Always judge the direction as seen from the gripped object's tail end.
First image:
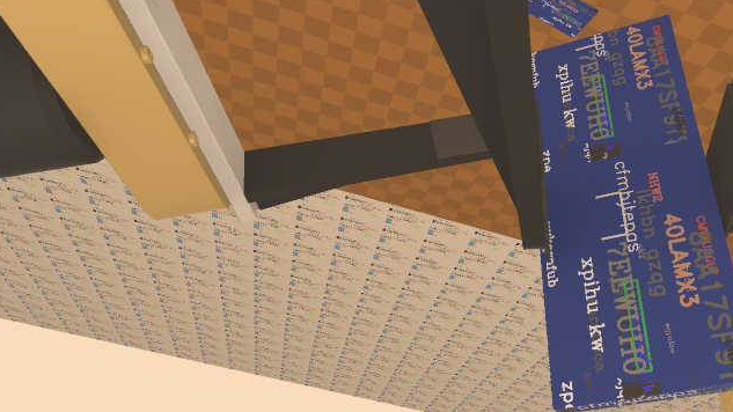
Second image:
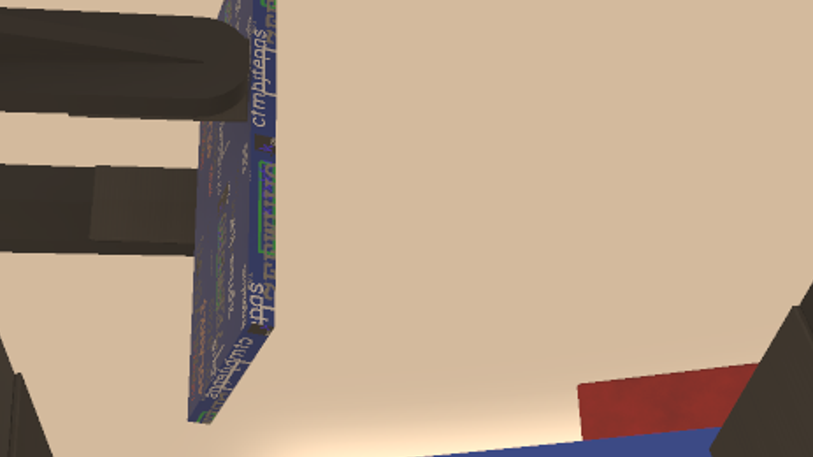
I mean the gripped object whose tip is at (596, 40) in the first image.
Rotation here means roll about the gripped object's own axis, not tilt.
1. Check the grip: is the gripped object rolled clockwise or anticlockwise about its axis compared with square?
anticlockwise
